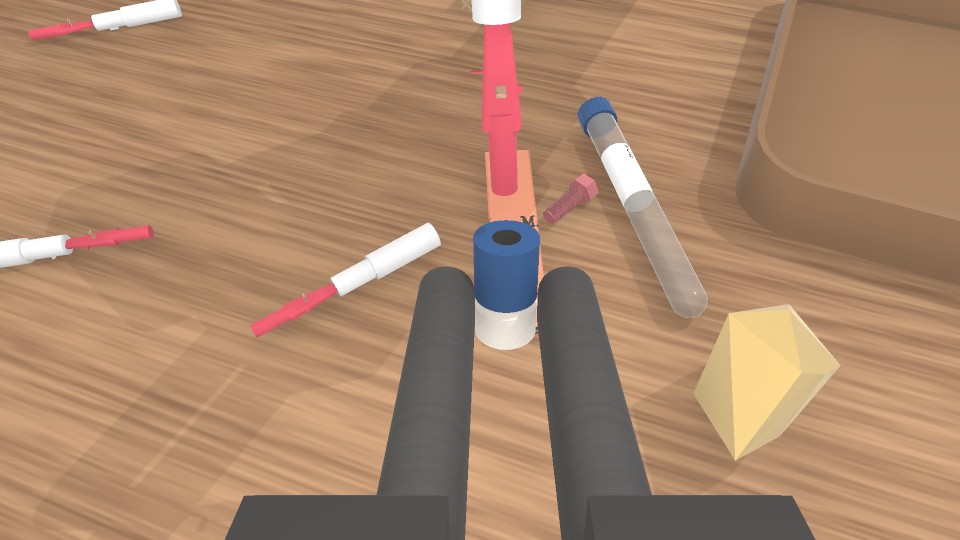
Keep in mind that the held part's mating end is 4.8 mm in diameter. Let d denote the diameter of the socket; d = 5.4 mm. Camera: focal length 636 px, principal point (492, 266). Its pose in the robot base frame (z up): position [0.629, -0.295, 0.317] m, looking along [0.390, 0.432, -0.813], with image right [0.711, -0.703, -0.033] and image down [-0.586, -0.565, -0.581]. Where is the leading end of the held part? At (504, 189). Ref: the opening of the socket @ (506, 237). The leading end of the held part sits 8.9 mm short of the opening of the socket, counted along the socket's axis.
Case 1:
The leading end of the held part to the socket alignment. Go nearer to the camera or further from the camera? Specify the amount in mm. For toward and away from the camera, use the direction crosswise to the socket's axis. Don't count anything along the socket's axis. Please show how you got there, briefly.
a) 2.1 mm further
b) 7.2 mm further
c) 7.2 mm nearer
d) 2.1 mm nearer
Tip at (504, 189), socket at (506, 237)
Gap along the axis ≈ 8.9 mm
Pushed straight in, it lands at (504, 231)
Its miss has a component of 5.9 px further from the camera
Scale that way ≈ 2.83 px/mm
Offset = 5.9 / 2.83 = 2.1 mm
Final answer: d
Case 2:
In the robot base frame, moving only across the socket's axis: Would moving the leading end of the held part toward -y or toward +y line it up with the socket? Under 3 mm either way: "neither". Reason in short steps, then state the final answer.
Move to the right ≈ 0.5 mm, along [0.70, -0.72, -0.03]
Move further from the camera ≈ -2.1 mm, along [0.67, 0.66, -0.33]
y: 0.5 × -0.72 + -2.1 × 0.66 = -1.7 mm
Final answer: neither
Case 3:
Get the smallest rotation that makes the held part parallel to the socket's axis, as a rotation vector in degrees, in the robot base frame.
[1, 3, -1]
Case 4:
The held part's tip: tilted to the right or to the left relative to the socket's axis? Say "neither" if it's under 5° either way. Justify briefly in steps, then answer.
Tip at (504, 189)
30 mm back along its center line: (496, 18)
If it were straight, that would be at (506, 16)
The difference has a component of 9.6 px to the left
At about 6.53 px/mm, that's 9.6 / 6.53 = 1.5 mm
Its rear end leans asin(1.5 / 30) = 3° that way, so its tip points to the right
Final answer: neither
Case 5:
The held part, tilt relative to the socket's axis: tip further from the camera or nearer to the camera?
further
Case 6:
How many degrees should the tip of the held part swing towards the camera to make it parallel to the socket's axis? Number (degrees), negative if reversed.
2
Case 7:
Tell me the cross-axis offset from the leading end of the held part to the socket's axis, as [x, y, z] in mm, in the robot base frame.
[-1.1, -1.7, 0.7]
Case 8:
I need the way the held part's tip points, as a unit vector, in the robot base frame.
[-0.20, -0.23, -0.95]
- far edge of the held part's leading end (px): (504, 183)
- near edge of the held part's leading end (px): (504, 196)
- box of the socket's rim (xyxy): [492, 229, 521, 245]
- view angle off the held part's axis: 60°
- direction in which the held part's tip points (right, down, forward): [0.05, 0.80, 0.60]
